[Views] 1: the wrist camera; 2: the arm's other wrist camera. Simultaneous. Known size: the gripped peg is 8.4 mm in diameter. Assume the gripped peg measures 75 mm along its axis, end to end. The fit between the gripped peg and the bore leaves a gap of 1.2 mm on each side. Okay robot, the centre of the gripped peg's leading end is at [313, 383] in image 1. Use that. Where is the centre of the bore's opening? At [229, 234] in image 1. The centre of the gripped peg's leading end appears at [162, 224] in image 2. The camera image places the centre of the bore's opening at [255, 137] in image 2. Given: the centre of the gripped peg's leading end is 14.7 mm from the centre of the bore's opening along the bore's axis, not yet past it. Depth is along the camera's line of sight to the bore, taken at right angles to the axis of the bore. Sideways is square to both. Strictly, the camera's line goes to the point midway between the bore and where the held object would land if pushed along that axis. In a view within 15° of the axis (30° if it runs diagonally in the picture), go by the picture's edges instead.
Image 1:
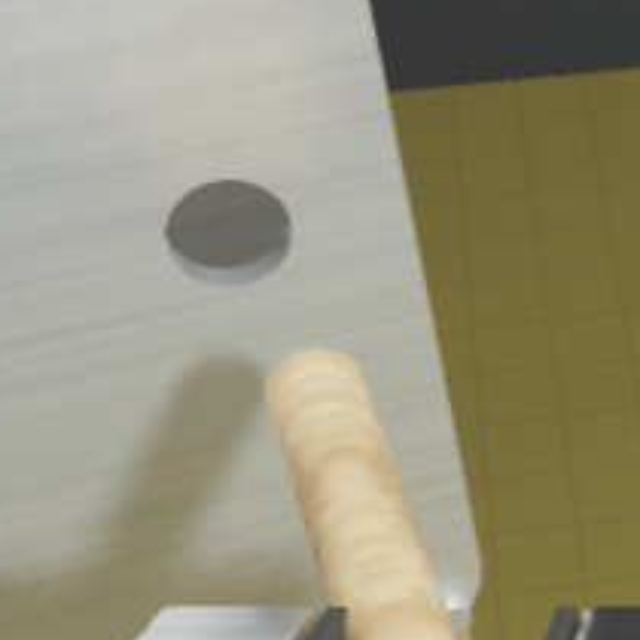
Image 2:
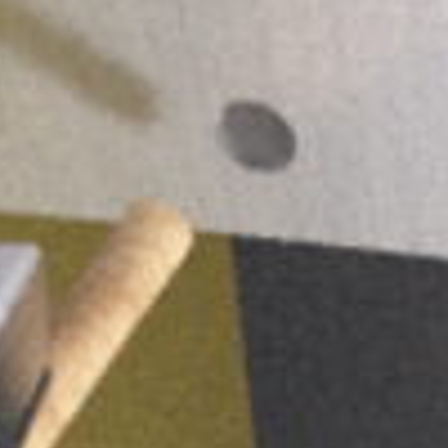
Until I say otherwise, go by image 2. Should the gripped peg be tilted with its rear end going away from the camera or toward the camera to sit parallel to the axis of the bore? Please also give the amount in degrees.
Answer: toward, 1°

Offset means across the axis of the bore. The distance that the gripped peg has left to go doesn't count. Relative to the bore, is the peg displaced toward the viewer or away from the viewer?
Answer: Away from the viewer

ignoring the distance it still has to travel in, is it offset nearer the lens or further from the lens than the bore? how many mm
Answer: further from the lens, 6 mm
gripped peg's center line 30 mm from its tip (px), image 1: [395, 626]
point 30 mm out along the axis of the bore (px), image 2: [149, 293]
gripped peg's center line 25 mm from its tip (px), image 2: [57, 366]
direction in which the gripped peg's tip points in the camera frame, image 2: [0.39, -0.70, 0.60]
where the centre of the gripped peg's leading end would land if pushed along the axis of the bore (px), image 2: [212, 153]
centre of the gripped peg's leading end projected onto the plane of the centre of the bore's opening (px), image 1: [280, 287]

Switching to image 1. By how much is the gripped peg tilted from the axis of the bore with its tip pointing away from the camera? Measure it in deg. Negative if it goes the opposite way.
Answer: -2

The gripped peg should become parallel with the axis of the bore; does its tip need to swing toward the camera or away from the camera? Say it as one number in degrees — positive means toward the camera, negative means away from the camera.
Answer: -2

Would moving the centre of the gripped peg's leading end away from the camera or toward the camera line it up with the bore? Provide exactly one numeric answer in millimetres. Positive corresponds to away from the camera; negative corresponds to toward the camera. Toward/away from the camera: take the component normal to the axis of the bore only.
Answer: -7

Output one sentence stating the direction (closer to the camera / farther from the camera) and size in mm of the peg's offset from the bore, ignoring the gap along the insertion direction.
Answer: The peg is 7 mm farther from the camera.
